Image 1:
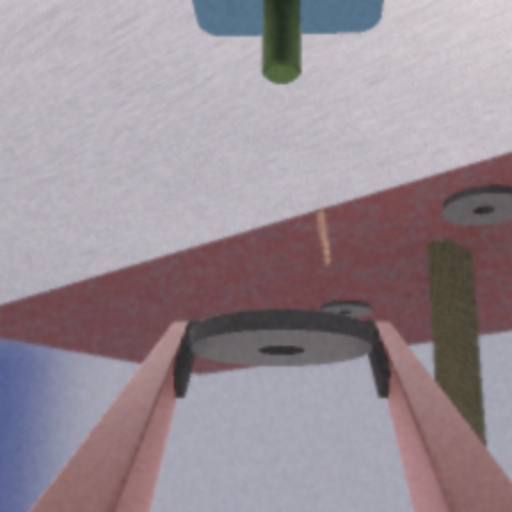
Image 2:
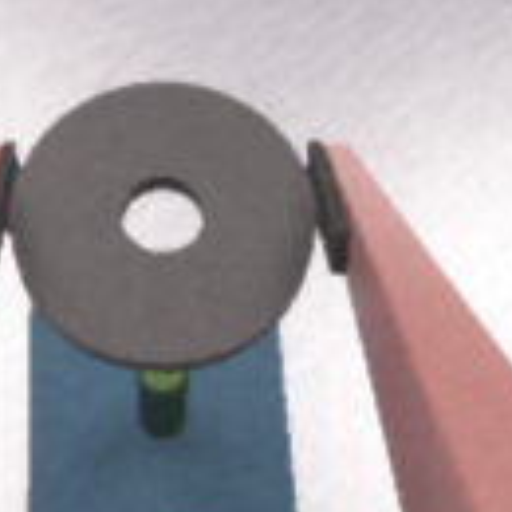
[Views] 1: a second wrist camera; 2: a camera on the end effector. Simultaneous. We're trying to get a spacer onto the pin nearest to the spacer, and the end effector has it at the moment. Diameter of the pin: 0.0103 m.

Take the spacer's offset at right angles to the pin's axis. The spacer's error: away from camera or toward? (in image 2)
Toward the camera.

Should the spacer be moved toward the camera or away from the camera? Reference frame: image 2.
away from the camera
